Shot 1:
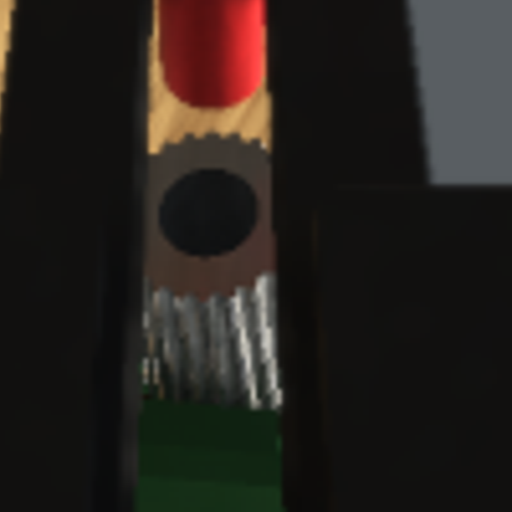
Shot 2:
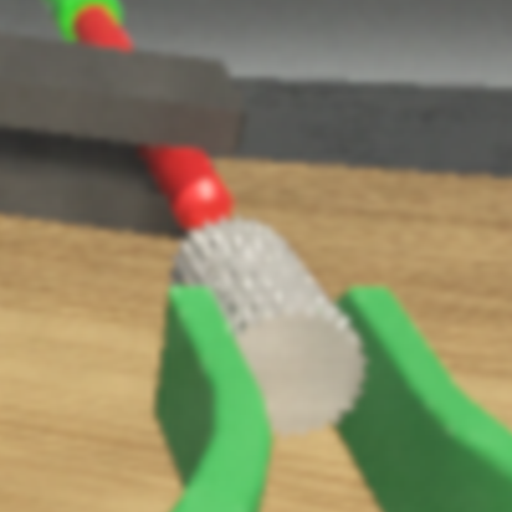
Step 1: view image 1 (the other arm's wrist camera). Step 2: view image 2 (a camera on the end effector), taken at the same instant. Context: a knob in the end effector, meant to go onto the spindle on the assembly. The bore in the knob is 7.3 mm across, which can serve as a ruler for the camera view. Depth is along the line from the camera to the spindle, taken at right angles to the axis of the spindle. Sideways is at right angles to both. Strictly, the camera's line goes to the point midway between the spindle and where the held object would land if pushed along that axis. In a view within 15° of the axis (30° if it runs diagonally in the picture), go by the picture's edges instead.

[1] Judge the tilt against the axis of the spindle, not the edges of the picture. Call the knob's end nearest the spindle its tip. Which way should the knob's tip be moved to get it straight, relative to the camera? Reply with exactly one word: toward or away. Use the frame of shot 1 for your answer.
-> toward
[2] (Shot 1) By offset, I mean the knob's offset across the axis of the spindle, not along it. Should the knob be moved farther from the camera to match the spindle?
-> Yes
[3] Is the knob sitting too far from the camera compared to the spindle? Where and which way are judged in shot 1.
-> No
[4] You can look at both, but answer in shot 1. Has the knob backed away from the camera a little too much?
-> No
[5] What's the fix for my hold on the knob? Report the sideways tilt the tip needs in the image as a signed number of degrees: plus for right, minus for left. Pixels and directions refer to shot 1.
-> 6°
